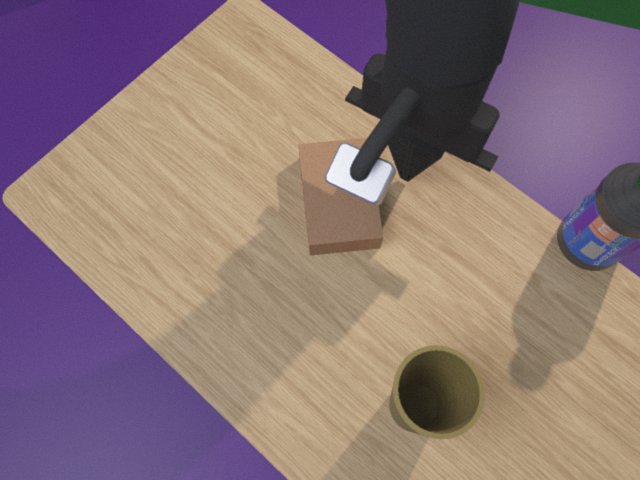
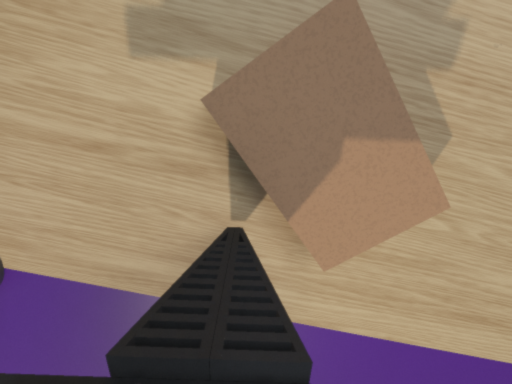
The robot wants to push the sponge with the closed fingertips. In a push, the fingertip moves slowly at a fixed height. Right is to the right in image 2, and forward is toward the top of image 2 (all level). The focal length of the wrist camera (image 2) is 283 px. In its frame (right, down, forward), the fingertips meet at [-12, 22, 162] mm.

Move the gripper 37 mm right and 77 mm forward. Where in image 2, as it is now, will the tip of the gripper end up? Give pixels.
[310, 88]

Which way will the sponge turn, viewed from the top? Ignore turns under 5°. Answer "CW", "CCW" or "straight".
CW
